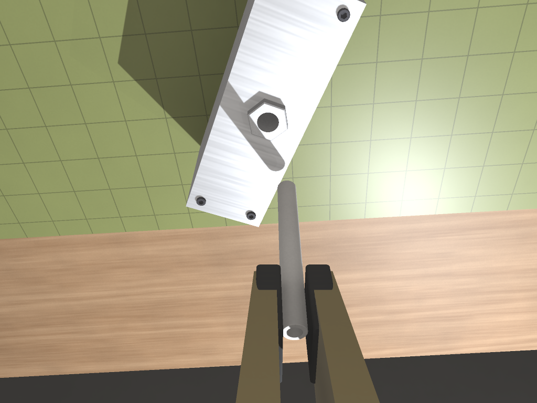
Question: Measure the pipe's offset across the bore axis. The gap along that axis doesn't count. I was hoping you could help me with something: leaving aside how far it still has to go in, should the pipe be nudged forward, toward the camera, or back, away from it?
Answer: forward
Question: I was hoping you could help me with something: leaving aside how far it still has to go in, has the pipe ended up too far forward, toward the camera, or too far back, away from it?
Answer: back
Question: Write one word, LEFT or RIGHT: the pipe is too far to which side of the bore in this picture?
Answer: RIGHT
